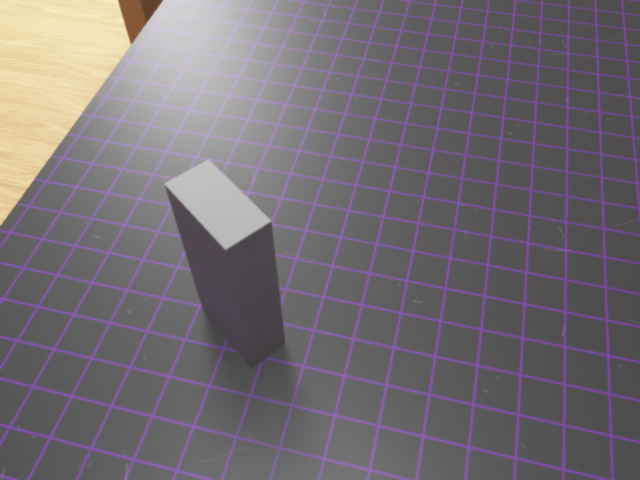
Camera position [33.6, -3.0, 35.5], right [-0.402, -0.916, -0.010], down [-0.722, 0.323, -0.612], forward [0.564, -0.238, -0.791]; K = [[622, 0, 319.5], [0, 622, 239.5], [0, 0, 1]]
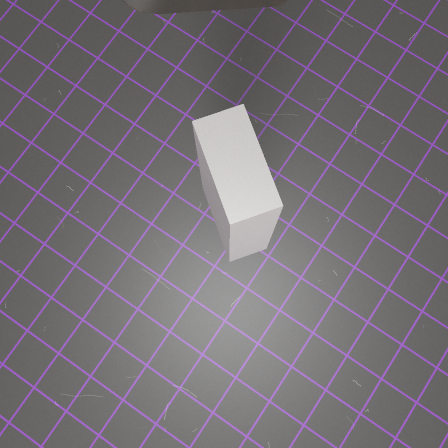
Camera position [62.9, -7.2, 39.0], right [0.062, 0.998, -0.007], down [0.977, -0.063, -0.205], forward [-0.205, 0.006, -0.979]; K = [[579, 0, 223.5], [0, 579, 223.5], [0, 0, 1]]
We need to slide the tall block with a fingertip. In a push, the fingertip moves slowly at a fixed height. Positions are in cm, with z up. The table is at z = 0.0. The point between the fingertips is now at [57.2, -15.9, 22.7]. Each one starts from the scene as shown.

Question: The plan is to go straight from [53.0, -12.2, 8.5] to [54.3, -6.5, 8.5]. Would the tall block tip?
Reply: Yes.

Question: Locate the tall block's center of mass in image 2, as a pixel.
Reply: [235, 195]

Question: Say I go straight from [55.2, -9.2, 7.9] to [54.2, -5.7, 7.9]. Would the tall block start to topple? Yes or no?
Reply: Yes
